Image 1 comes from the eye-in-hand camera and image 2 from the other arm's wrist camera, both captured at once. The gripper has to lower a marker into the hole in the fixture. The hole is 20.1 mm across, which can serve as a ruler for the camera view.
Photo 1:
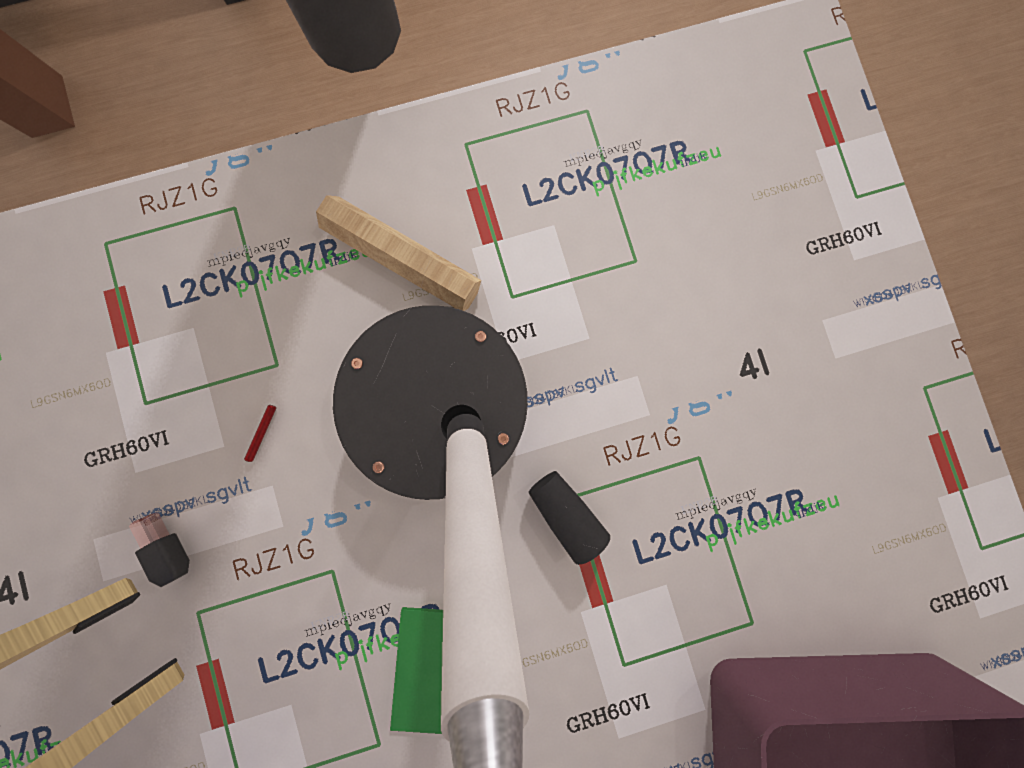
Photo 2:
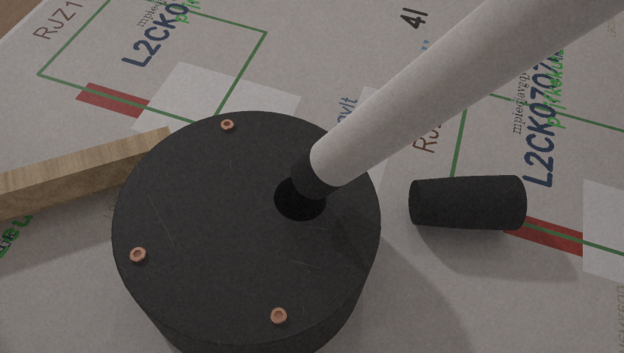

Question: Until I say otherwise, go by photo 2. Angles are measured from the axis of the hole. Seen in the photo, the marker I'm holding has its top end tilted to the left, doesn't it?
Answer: No
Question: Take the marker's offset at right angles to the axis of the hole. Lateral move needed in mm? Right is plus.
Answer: -3.1 mm
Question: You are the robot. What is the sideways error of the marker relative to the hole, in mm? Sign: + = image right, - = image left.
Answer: +3.1 mm
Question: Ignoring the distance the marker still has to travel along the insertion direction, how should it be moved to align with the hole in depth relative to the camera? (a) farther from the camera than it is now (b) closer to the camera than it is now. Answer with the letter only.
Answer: b
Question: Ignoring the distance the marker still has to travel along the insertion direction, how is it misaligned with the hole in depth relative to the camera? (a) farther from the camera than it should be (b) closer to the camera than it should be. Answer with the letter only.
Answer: a
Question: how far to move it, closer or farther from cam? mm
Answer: closer, 1.9 mm
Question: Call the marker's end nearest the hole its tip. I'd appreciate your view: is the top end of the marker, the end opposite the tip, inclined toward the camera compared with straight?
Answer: Yes
